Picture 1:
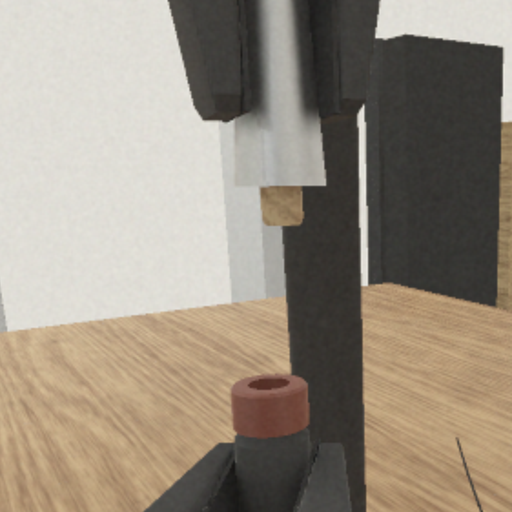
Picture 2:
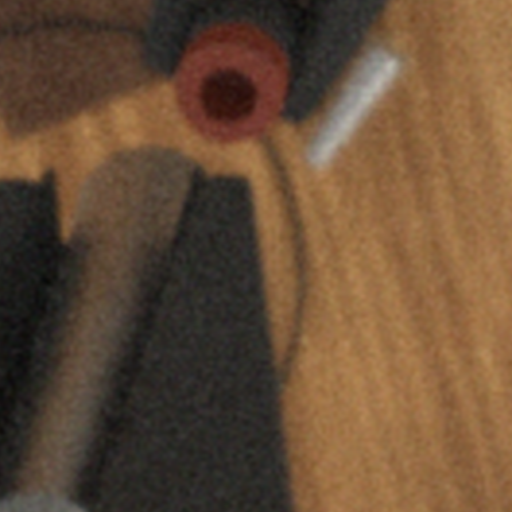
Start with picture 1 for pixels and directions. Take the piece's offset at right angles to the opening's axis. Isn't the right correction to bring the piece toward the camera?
No
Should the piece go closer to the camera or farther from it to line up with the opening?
Farther
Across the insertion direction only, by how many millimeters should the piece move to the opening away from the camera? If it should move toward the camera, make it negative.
+1.5 mm
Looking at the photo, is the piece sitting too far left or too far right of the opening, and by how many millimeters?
Too far right, 2.9 mm
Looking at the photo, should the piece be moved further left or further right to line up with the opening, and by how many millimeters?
Further left, 2.9 mm
